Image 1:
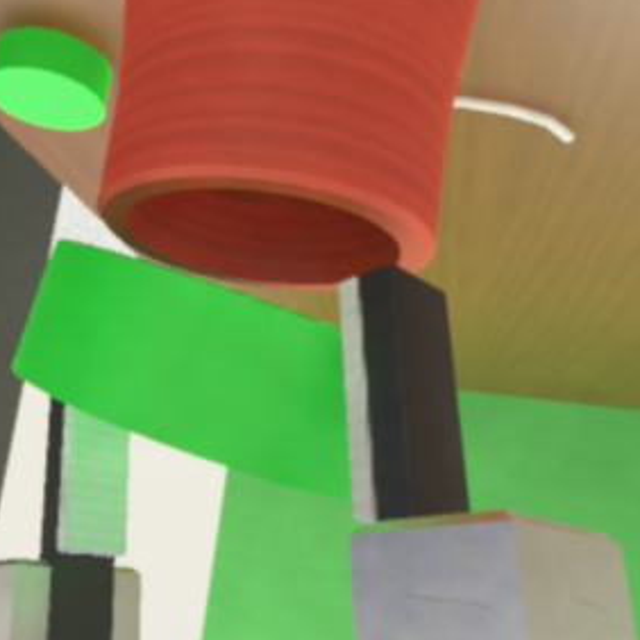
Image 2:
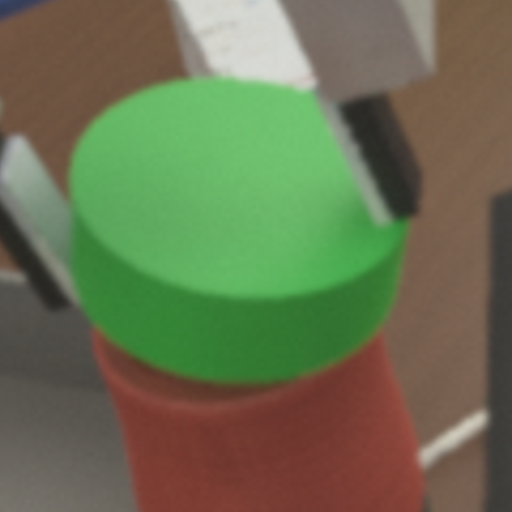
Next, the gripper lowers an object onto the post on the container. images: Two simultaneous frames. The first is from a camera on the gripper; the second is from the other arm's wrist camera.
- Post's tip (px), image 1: (259, 243)
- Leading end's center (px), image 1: (235, 303)
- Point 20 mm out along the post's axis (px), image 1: (237, 393)
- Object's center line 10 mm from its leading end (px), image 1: (209, 375)
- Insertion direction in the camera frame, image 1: [0.16, -0.97, 0.17]
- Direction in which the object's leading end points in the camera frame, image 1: [0.33, -0.94, -0.03]
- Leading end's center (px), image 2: (237, 264)
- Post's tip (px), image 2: (232, 301)
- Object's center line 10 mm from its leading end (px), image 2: (242, 215)
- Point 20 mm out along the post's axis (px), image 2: (206, 205)
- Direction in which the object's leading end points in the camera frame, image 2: [-0.19, 0.75, 0.63]
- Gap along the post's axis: 8 mm
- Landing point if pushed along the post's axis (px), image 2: (247, 302)
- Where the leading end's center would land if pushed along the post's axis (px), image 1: (244, 244)
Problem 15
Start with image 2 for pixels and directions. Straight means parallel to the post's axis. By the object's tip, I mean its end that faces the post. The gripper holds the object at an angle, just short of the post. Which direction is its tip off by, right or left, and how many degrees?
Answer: Left, 15 degrees
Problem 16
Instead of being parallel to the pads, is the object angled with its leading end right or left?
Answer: Left
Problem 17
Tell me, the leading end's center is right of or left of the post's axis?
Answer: Right
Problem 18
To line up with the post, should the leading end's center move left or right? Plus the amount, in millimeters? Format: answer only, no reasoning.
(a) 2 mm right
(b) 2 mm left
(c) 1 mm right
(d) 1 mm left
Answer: b
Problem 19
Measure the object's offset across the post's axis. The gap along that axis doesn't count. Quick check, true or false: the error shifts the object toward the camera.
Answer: True
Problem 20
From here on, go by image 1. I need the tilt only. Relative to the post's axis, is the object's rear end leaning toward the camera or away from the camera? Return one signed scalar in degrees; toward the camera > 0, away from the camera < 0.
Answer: -11
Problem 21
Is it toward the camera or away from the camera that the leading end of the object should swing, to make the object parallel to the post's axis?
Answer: Away
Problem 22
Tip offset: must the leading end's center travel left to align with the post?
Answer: No
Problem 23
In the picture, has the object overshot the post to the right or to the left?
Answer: It has overshot to the left.
